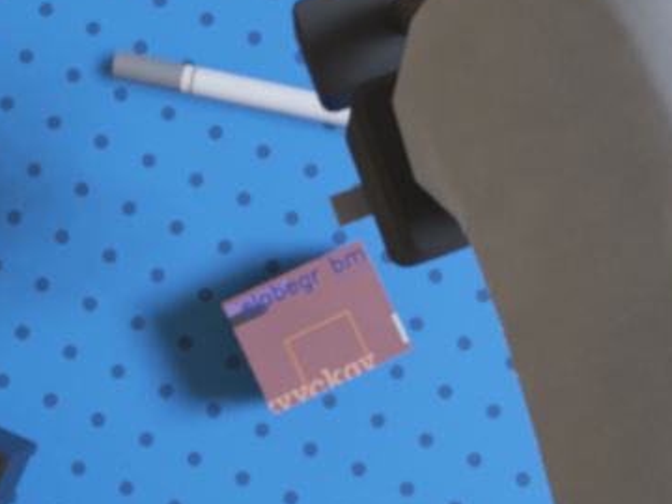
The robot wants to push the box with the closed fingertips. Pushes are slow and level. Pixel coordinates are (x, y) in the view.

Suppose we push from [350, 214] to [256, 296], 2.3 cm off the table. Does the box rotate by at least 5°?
Yes
